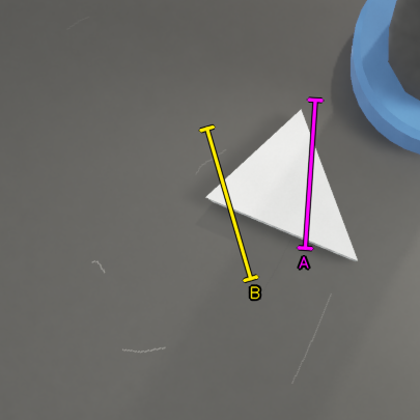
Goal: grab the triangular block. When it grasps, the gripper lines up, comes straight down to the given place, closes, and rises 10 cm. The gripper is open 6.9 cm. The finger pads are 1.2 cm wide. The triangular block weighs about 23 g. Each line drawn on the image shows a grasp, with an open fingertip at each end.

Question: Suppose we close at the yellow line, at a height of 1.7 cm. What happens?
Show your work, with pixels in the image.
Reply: Open fingertips: [207, 128] and [250, 278]
Way in: clear.
Between the pads: nothing. They close 0.4 cm short of it.
Answer: The fingers miss it, and close on air.
